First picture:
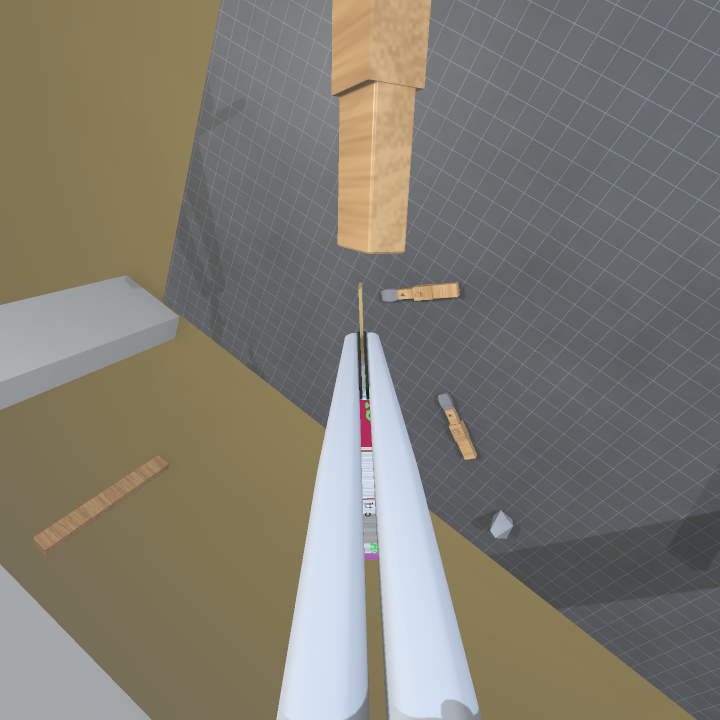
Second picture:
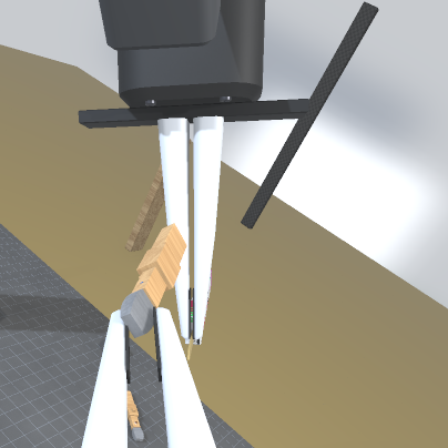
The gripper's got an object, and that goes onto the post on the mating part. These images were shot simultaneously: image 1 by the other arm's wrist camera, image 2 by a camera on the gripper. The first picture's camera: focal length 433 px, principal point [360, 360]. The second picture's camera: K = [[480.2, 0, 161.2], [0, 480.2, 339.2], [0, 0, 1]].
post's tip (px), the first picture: [360, 285]
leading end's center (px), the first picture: [369, 249]
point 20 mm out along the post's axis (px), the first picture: [358, 222]
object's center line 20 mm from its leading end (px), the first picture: [375, 99]
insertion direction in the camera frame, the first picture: [0.03, 0.86, 0.50]
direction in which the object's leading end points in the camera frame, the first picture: [-0.03, 0.94, 0.35]
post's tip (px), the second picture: [188, 354]
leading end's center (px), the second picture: [174, 237]
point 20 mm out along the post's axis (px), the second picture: [184, 373]
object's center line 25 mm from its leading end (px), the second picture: [161, 264]
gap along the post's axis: 30.8 mm
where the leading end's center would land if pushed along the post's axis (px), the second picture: [182, 222]
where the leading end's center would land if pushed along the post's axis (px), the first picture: [373, 411]

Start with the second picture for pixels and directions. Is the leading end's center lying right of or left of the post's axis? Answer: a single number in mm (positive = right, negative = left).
-21.8

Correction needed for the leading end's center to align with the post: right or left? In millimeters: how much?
21.8 mm right

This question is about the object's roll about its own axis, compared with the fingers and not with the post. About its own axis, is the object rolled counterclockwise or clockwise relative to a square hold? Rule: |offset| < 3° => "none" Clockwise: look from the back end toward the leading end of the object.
counterclockwise

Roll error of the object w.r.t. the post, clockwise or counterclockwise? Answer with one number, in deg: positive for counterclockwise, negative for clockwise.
28

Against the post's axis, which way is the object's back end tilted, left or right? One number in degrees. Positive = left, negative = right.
1

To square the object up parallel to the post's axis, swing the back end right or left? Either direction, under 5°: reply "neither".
neither

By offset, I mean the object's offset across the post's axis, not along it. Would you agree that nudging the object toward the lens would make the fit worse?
Yes

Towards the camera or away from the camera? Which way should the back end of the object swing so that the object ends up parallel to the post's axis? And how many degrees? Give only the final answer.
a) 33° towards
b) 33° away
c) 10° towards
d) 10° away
c

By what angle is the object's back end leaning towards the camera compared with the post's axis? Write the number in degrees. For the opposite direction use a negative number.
-10
